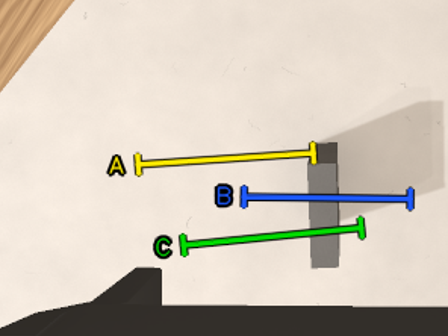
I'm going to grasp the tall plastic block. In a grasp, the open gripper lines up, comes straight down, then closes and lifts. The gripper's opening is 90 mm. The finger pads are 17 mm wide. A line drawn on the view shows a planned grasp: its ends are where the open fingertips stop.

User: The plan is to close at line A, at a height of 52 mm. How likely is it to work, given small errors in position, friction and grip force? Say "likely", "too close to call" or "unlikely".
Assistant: unlikely
